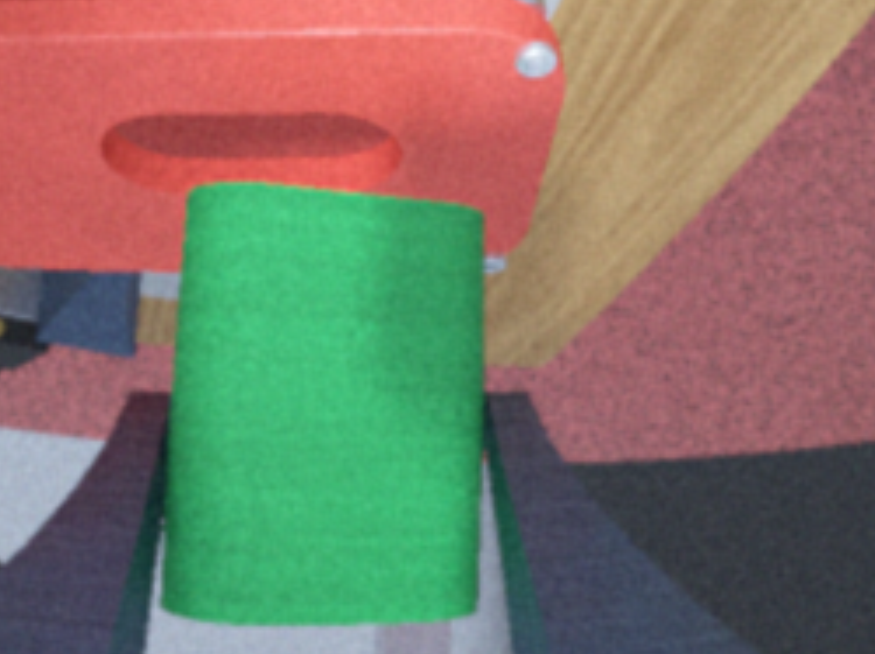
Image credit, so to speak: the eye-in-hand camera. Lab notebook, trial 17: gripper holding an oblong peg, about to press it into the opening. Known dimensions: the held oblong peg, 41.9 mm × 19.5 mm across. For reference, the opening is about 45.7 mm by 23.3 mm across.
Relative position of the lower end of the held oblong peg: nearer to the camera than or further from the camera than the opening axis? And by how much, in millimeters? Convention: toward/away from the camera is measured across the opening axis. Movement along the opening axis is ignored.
nearer, 7.2 mm
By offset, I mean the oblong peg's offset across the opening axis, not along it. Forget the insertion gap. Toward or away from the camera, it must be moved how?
Away from the camera
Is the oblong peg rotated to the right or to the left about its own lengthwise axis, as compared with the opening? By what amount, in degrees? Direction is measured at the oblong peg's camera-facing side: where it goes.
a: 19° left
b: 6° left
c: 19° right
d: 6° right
c
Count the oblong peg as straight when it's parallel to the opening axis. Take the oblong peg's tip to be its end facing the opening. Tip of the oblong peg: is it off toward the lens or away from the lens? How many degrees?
Toward the lens, 15°
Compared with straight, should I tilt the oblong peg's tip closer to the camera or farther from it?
Farther from the camera.
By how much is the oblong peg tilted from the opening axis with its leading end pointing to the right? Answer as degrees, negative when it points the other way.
1
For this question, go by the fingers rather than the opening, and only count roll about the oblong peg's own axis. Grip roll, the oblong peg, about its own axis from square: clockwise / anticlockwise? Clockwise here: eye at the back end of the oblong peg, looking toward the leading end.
clockwise
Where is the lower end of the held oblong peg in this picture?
(339, 209)
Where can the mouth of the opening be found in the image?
(249, 157)
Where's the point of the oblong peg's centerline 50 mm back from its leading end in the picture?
(324, 577)
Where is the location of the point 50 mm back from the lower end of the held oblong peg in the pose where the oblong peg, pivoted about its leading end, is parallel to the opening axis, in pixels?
(334, 580)
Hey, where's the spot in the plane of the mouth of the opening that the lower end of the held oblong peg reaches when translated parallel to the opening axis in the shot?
(339, 135)
